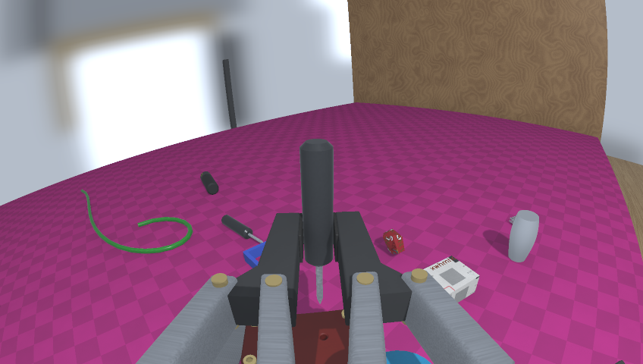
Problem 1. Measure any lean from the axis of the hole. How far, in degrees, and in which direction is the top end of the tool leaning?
3.2° to the right
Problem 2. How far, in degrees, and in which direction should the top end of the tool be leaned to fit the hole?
3.2° to the left
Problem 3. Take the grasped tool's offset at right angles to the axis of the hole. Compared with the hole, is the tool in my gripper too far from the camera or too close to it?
It's too far from the camera.
